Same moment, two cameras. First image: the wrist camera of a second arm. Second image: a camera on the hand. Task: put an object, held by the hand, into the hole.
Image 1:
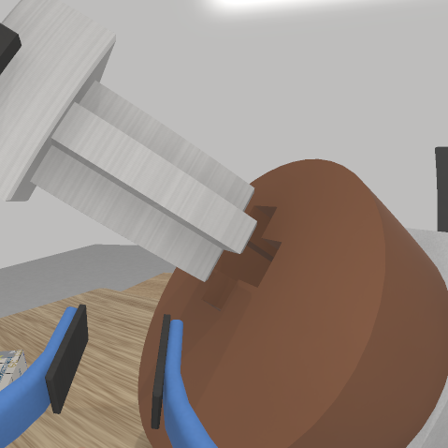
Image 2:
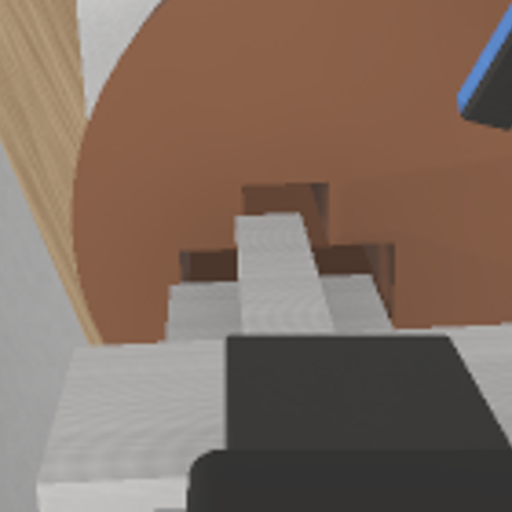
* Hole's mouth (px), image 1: (238, 254)
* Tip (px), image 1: (225, 234)
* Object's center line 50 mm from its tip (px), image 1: (107, 160)
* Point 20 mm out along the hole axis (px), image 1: (196, 228)
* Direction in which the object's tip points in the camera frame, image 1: [0.81, 0.50, 0.32]
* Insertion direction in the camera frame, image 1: [0.79, 0.51, 0.34]
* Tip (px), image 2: (270, 305)
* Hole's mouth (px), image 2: (287, 286)
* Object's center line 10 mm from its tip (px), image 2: (274, 327)
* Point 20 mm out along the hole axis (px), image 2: (294, 326)
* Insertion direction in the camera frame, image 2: [0.00, -0.34, 0.94]
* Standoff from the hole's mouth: 8.8 mm
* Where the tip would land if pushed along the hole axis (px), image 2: (268, 289)
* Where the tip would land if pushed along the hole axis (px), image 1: (242, 245)
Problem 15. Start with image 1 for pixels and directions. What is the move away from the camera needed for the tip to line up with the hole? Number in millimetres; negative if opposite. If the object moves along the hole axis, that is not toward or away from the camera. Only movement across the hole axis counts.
-1.0
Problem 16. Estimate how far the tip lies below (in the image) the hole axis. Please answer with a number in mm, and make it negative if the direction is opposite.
-3.7
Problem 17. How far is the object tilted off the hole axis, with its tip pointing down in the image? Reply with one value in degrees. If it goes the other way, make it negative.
-1
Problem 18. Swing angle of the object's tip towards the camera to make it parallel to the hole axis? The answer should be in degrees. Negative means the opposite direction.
-1
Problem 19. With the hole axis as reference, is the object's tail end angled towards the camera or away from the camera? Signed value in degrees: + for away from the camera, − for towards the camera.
1
